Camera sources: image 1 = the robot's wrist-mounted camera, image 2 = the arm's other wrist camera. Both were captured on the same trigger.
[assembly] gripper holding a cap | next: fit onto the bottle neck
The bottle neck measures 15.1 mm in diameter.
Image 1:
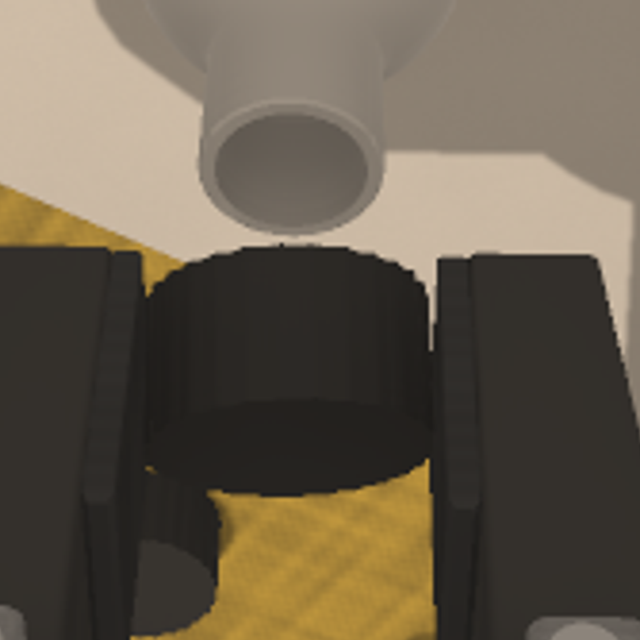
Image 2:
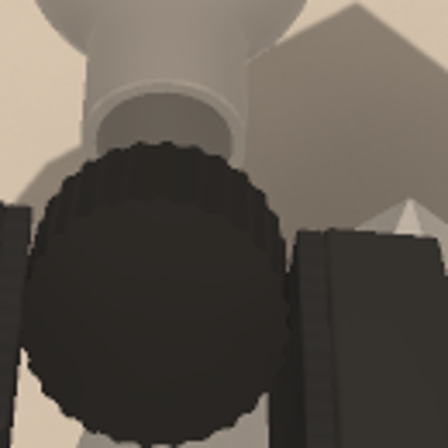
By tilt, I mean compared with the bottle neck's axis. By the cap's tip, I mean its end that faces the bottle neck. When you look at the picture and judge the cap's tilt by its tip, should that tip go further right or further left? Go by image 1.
The tip should go further right.
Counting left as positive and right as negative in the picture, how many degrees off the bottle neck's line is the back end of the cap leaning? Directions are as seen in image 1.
-4°
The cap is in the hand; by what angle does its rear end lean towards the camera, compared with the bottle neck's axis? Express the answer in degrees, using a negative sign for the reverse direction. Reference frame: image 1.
-21
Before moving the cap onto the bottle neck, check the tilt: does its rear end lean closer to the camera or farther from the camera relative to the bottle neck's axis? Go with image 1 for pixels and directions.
farther
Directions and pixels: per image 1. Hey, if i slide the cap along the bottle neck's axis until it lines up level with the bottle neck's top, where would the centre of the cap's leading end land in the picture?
(291, 171)
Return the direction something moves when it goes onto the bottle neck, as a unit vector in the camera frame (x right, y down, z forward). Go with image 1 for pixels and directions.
[0.02, -0.55, 0.84]
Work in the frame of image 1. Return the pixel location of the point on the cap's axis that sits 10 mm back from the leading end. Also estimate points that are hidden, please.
(290, 434)
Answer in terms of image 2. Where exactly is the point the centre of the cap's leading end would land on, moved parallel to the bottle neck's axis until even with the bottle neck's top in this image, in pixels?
(163, 143)
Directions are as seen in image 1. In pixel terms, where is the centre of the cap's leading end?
(286, 302)
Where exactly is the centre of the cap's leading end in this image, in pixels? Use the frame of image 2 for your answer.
(159, 260)
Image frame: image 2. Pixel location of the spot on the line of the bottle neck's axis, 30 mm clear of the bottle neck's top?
(155, 419)
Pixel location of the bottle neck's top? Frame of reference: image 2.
(164, 143)
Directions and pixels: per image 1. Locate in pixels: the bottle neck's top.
(291, 171)
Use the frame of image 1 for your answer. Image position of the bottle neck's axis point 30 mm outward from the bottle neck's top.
(279, 479)
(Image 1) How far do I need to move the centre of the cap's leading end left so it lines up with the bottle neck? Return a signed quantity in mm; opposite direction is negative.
0.1
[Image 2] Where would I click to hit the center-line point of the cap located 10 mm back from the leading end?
(154, 317)
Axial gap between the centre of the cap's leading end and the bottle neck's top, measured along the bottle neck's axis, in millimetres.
13.9 mm
